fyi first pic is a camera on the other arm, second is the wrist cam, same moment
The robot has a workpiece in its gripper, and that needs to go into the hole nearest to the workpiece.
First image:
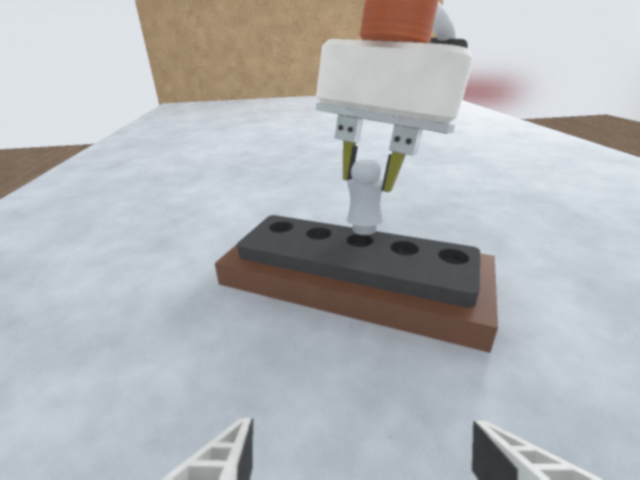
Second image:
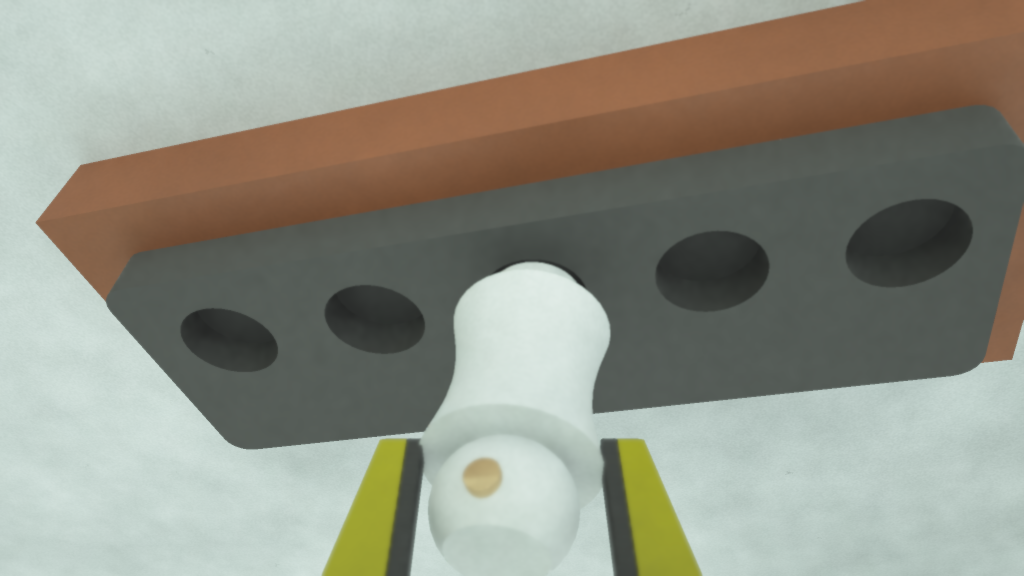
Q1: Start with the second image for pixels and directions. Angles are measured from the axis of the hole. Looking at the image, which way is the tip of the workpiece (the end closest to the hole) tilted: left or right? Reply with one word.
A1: right
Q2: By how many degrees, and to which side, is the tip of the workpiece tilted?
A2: 4° to the right
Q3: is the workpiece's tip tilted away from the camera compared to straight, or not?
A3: yes
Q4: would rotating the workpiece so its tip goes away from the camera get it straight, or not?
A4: no
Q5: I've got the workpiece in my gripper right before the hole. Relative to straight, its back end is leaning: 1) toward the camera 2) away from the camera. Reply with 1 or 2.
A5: 1
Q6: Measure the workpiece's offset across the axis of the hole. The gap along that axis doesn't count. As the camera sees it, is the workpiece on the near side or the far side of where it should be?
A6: the near side
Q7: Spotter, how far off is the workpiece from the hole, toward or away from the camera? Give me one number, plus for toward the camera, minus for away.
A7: +6.0 mm
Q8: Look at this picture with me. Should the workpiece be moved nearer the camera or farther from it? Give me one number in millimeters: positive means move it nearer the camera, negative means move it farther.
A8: -6.0 mm
